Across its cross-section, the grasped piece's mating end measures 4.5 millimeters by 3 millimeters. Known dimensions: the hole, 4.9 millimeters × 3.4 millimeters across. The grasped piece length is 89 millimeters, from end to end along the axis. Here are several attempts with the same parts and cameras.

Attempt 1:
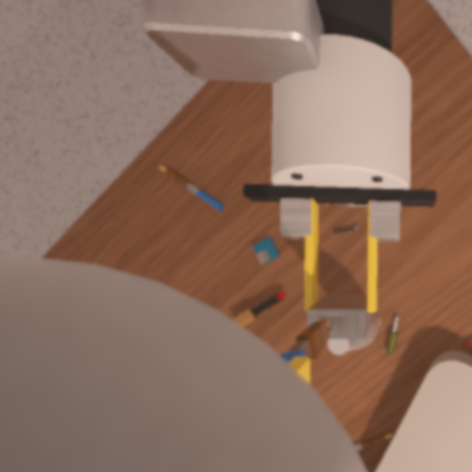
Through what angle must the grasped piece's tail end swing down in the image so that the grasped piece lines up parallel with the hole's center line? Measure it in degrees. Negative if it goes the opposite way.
0
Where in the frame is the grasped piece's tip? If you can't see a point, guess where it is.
(326, 323)
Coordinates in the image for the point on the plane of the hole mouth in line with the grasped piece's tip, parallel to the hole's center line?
(326, 323)

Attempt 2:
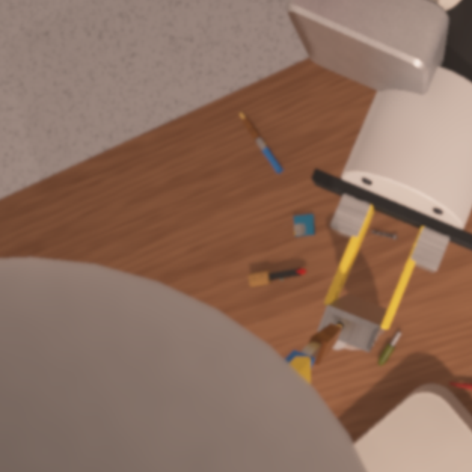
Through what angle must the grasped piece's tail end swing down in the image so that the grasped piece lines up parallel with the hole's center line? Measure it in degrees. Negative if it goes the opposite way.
0
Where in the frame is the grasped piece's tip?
(338, 328)
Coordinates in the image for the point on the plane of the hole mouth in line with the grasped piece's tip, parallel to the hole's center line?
(339, 327)

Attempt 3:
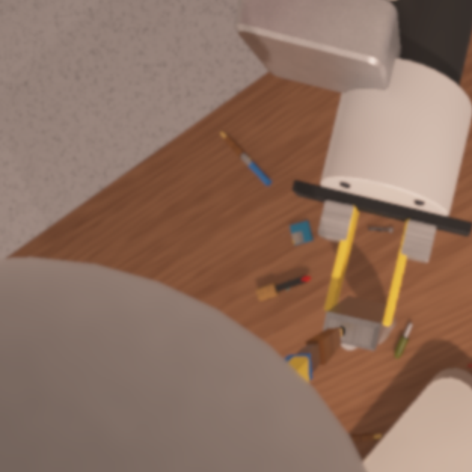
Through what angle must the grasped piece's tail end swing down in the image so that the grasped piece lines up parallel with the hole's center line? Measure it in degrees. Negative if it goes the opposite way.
+3
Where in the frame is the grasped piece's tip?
(339, 332)
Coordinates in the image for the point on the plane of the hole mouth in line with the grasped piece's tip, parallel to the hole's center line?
(342, 328)

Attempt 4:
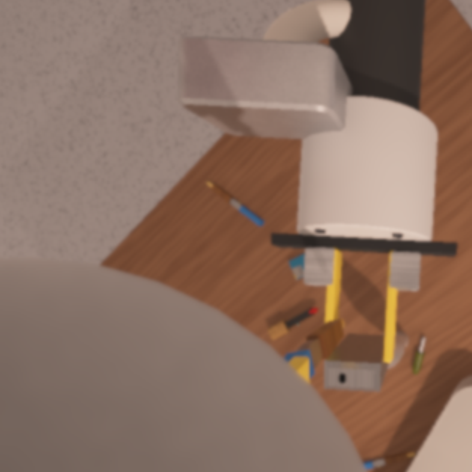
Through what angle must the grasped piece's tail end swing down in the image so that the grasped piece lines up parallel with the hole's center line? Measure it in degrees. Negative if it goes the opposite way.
0
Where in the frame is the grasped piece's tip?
(341, 323)
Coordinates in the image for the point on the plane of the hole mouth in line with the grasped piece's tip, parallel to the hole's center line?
(341, 322)

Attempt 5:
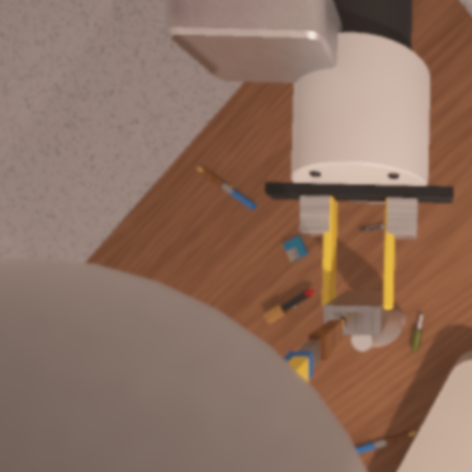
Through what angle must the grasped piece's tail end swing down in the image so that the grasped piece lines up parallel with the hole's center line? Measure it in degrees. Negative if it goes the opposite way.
0
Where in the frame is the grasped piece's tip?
(341, 323)
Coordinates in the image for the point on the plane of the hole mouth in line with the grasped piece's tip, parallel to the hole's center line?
(342, 322)

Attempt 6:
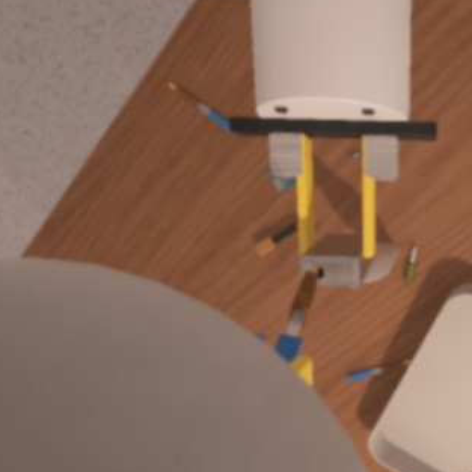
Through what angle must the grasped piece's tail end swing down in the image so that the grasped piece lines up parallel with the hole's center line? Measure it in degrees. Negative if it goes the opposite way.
-7
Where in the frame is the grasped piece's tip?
(314, 270)
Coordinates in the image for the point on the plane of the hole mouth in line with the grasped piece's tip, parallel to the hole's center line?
(316, 267)

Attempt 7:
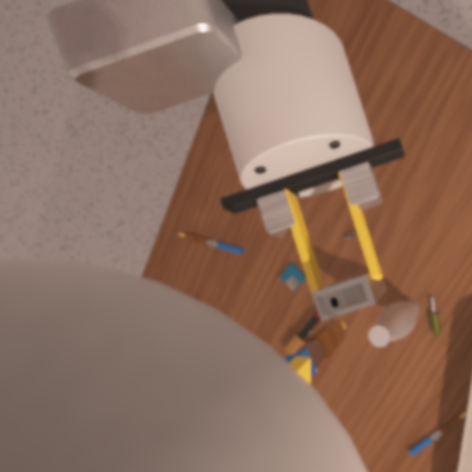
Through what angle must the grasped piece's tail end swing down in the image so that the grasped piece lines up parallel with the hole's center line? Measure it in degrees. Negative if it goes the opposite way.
0
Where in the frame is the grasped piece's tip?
(342, 324)
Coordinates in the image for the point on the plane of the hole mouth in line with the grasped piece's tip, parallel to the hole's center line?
(342, 324)
